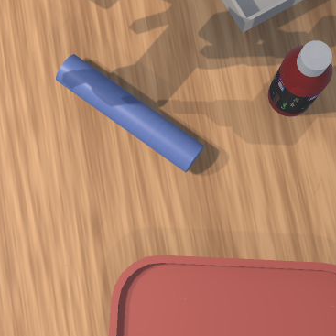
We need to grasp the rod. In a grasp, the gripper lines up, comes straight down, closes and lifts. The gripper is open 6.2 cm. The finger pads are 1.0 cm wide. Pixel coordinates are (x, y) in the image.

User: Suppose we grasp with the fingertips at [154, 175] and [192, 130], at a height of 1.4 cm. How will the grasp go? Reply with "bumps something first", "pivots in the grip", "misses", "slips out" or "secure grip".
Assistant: secure grip
